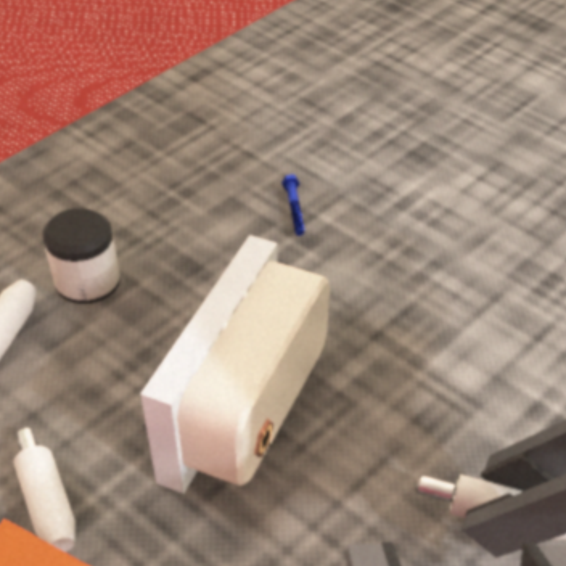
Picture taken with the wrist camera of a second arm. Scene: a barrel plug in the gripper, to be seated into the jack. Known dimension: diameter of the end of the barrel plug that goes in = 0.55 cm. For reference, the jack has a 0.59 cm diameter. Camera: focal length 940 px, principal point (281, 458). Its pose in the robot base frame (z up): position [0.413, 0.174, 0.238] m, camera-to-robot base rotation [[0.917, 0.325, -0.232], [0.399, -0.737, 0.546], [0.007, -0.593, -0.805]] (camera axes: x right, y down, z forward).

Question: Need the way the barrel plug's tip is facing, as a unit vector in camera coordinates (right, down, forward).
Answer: [-0.96, -0.26, 0.14]
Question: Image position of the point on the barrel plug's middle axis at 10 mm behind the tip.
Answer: (451, 493)
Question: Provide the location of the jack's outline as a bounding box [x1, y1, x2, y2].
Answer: [261, 429, 269, 448]
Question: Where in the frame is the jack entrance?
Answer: (265, 438)
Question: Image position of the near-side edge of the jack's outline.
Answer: (263, 438)
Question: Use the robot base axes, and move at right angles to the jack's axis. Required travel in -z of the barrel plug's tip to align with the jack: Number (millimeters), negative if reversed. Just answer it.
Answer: 0.0
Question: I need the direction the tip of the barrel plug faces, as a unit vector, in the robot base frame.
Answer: [-0.99, -0.11, 0.04]
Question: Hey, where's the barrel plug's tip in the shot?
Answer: (416, 483)
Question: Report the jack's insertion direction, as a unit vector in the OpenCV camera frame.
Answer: [-0.92, -0.32, 0.23]
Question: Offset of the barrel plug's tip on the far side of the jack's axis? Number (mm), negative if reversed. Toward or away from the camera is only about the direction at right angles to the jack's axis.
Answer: 1.5
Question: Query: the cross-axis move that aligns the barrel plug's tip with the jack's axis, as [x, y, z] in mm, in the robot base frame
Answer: [0.0, -2.6, 0.0]
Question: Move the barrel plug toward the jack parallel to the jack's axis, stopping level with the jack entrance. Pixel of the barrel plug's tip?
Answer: (269, 432)
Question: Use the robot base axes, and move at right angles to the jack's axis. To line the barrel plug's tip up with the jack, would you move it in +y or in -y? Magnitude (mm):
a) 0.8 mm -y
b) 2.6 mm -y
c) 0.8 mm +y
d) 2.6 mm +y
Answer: b
